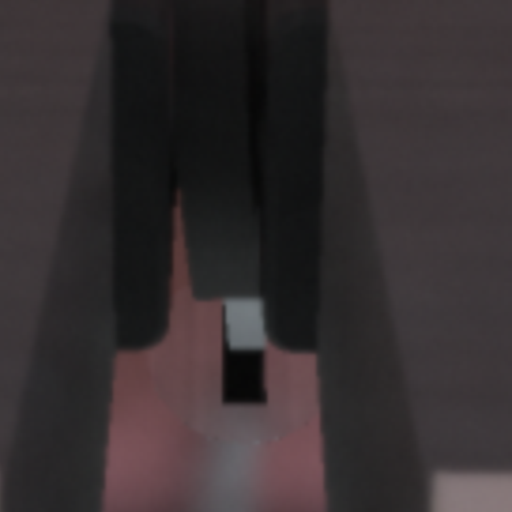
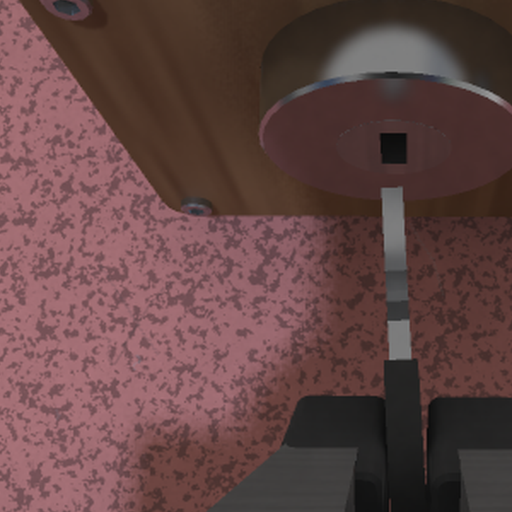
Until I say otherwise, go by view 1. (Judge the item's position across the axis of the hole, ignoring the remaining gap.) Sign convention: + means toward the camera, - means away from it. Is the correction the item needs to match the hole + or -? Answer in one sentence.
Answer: The correction is -.
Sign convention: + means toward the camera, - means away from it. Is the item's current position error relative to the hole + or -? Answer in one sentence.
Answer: The error is +.
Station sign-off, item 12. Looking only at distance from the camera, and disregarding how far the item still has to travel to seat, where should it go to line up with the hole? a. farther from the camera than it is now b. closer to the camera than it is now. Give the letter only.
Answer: a
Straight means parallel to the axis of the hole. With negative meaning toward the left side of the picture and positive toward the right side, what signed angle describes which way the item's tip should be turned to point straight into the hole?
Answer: -3.4°
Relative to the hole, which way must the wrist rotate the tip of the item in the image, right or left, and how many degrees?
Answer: Left, 3.4 degrees
